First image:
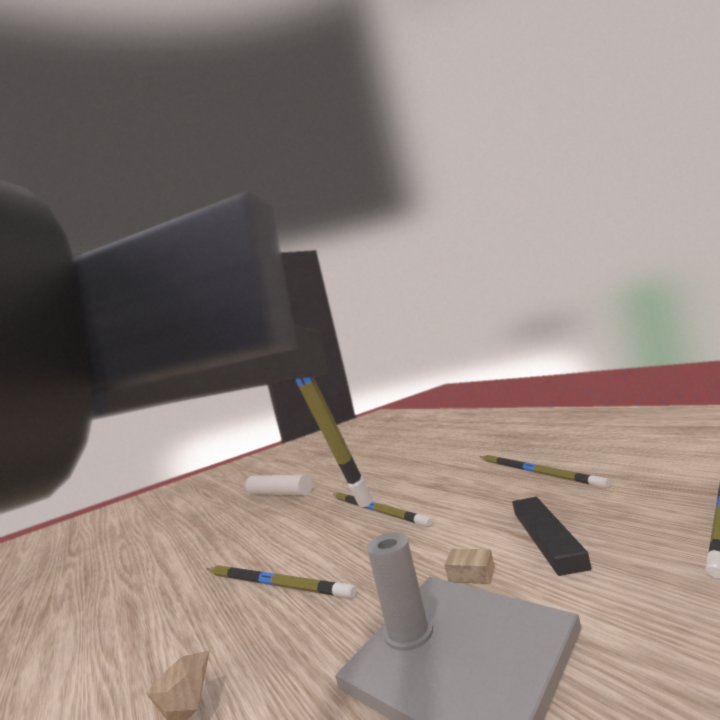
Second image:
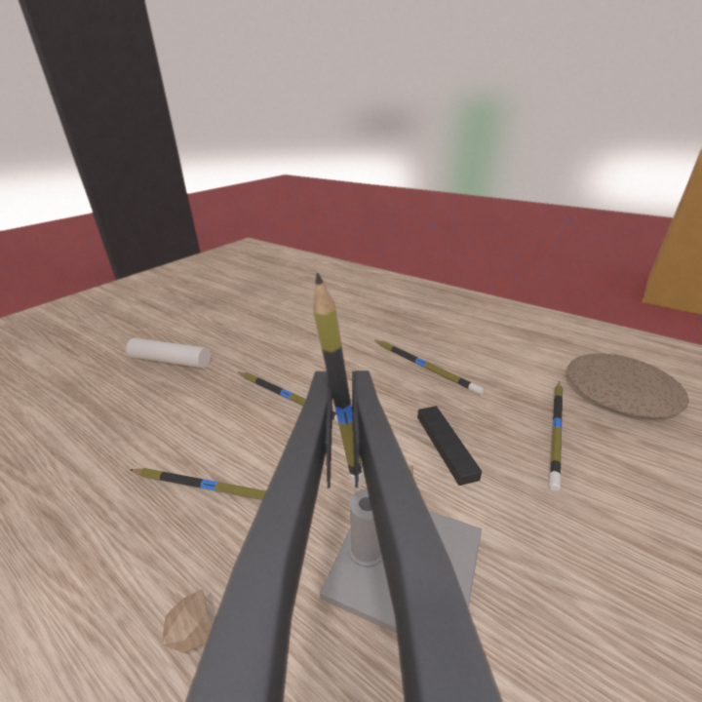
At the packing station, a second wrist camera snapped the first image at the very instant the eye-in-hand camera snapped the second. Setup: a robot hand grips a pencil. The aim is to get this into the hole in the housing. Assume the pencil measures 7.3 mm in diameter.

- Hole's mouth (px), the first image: [387, 542]
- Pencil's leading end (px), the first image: [366, 503]
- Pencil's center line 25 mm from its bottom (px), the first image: [345, 460]
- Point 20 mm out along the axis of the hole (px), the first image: [377, 501]
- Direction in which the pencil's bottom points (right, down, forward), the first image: [0.39, 0.87, 0.29]
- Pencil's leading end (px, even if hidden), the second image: [357, 480]
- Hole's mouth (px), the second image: [367, 503]
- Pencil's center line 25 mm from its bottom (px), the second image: [353, 460]
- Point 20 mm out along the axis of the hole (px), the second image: [367, 479]
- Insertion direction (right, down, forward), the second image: [0.01, 0.85, 0.53]
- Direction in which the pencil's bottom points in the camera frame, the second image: [0.09, 0.64, 0.77]
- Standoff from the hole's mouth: 20 mm
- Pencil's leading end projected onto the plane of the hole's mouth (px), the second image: [357, 504]
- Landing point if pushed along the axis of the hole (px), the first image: [376, 544]

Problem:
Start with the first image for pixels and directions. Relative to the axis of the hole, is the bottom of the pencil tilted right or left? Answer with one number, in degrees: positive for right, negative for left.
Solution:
11

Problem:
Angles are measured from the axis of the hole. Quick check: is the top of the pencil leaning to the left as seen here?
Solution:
Yes.

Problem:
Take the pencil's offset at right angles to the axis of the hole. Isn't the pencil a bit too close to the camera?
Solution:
No

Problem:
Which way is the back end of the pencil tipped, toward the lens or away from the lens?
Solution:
Toward the lens

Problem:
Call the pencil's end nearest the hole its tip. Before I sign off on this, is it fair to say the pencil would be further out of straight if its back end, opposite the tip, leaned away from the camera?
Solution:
No

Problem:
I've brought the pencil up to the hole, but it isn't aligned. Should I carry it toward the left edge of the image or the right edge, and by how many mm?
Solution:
The right edge, 5 mm

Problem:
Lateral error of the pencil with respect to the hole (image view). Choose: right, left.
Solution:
Left
